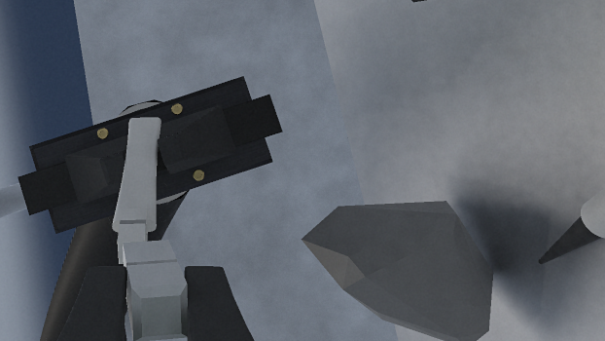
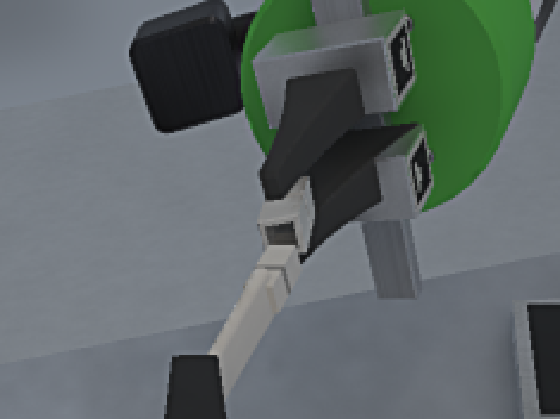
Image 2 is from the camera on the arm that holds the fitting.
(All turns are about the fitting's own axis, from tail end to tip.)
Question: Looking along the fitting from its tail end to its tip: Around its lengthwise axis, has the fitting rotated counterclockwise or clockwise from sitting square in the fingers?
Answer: Counterclockwise
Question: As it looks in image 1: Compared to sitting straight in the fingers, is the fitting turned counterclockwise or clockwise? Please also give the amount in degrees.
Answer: 15 degrees clockwise
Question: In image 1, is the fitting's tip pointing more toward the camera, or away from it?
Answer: Toward
